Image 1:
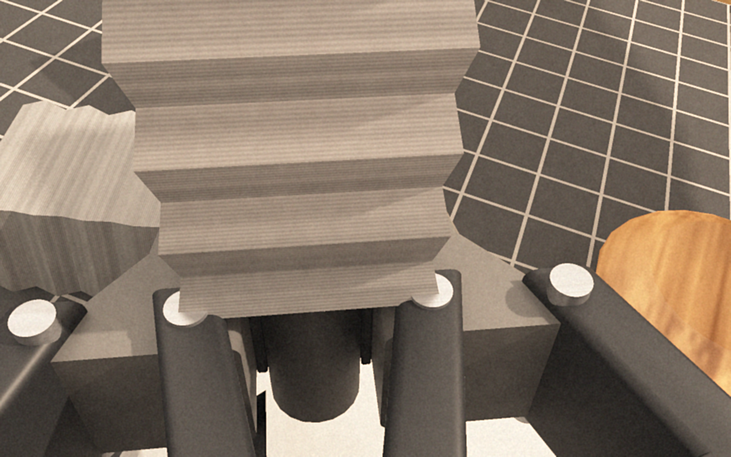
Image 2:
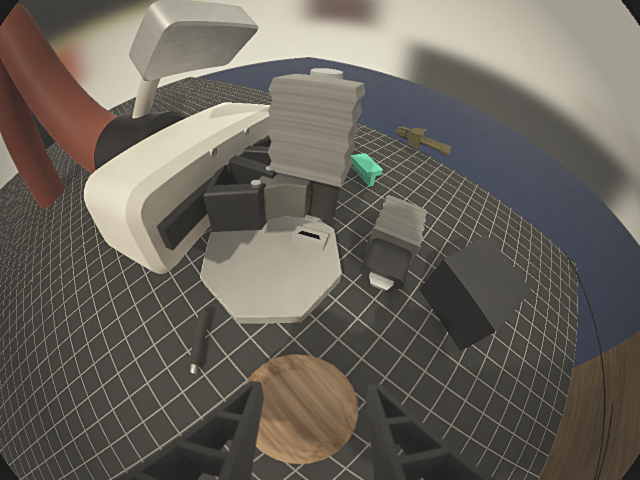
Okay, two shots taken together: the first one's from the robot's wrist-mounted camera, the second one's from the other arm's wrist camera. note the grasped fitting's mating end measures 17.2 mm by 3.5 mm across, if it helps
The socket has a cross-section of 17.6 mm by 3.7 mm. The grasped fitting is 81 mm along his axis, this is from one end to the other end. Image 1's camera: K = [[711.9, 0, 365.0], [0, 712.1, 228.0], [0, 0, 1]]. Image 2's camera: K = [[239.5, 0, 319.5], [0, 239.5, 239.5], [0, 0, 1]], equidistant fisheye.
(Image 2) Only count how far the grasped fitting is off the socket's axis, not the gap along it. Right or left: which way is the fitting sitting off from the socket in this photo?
left
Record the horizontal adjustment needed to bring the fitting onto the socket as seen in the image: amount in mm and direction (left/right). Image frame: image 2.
2.0 mm right
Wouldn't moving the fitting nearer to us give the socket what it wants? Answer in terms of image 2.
No
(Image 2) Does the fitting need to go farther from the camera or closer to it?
Farther from the camera, by 8.5 mm.
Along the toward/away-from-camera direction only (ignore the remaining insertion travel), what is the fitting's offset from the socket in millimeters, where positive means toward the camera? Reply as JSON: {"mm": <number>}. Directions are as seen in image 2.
{"mm": 8.5}
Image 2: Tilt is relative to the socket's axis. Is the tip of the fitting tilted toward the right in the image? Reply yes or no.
no
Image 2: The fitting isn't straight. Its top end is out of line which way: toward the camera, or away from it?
away
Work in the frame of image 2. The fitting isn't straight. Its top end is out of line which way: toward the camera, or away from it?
away
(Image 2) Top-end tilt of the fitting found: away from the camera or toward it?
The top end is tilted 6° away from the camera.
